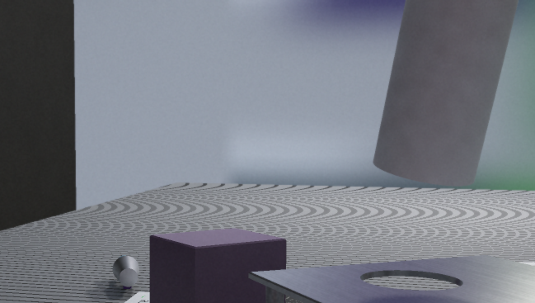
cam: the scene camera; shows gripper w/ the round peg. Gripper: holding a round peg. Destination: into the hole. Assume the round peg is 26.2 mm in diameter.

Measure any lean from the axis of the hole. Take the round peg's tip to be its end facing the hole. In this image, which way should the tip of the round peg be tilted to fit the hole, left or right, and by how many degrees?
Right, 10 degrees

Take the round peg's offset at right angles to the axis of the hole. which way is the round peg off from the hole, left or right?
right

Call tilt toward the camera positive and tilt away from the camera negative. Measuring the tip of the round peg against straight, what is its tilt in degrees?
-9°

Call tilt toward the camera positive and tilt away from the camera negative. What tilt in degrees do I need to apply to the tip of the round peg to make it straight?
+9°

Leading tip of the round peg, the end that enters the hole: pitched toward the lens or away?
Away
